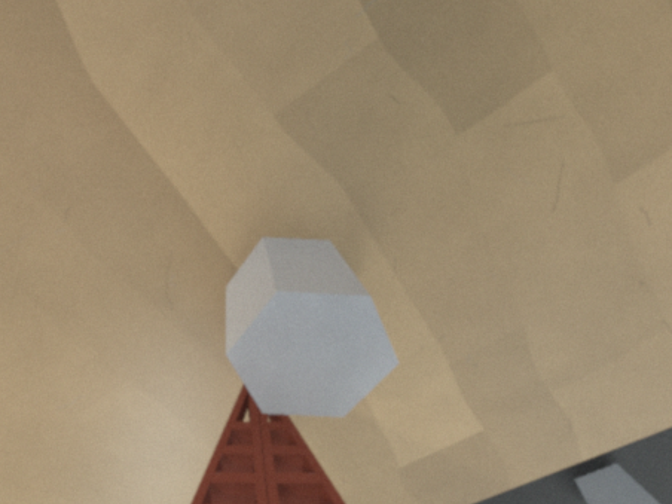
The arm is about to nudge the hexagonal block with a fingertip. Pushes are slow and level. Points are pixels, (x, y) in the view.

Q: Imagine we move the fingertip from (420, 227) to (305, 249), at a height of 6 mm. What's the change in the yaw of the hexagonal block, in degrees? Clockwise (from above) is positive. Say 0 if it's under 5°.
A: -42
